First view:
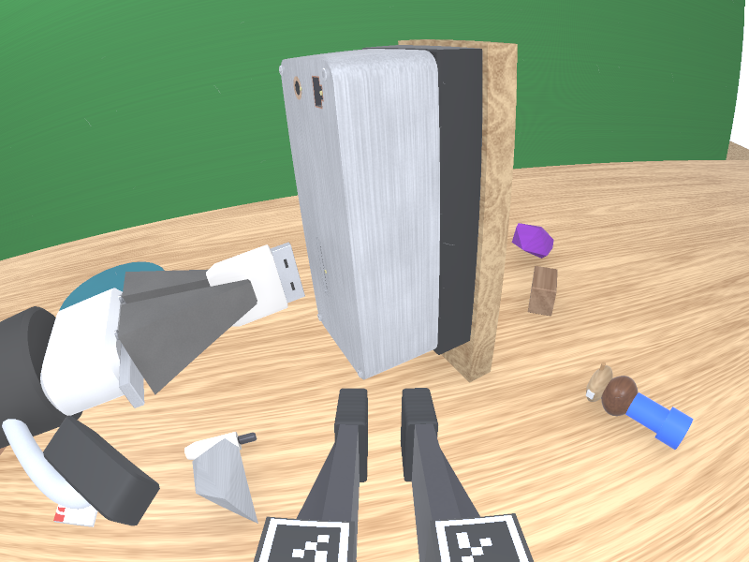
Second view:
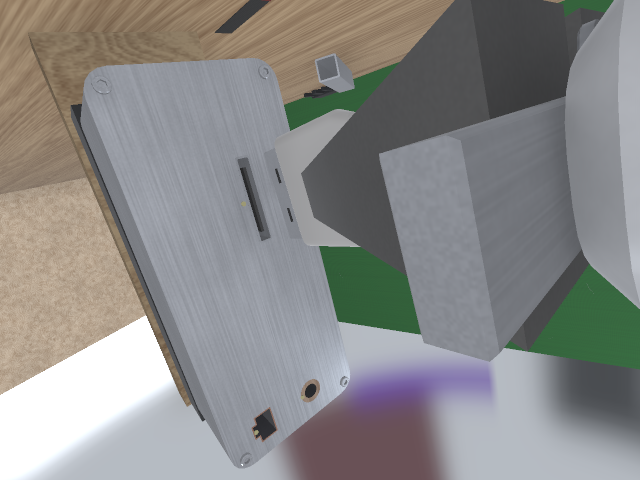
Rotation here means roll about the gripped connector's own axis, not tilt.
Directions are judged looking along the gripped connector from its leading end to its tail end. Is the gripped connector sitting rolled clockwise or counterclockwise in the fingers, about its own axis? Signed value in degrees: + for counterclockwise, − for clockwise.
0
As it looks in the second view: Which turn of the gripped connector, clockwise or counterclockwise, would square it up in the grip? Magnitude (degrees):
0°
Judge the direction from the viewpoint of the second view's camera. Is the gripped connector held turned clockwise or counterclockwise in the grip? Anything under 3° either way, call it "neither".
neither
